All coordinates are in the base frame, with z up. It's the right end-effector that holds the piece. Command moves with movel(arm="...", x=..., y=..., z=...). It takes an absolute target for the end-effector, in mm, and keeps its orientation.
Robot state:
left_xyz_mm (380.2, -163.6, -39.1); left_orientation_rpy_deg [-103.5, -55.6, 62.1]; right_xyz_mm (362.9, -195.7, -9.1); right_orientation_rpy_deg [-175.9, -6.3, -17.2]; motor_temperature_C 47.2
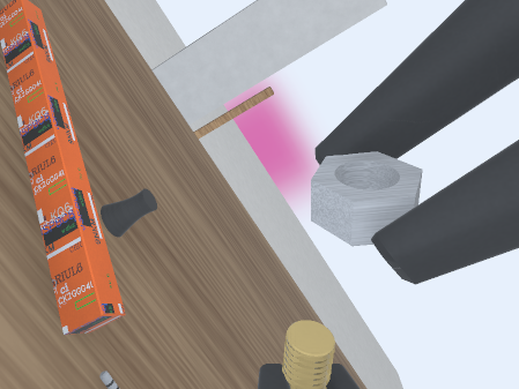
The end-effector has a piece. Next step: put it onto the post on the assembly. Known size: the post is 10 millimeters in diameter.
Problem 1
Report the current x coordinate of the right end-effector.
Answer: 362.9 mm
